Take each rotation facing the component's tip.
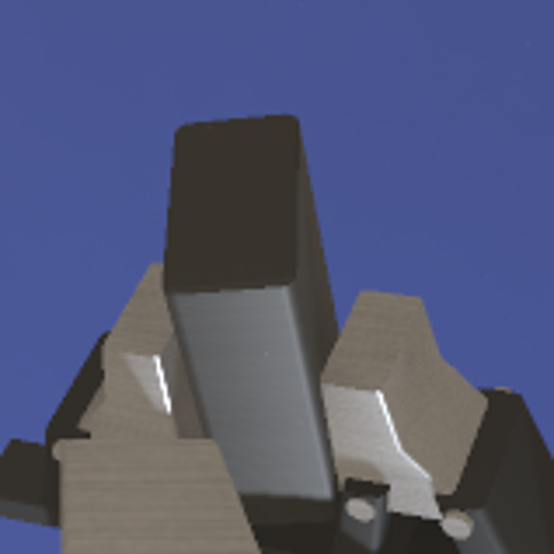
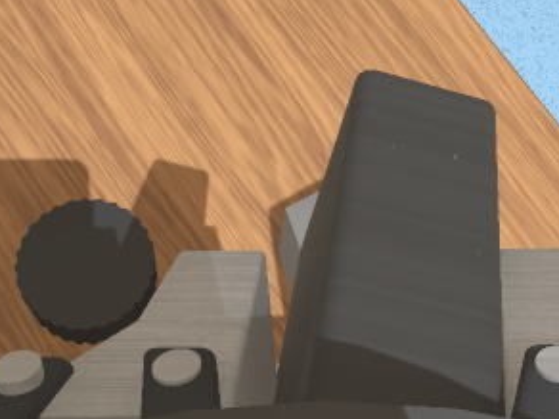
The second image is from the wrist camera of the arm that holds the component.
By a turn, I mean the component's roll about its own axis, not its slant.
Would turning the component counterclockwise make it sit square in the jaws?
No

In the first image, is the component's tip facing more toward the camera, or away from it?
Toward

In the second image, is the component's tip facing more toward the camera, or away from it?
Away
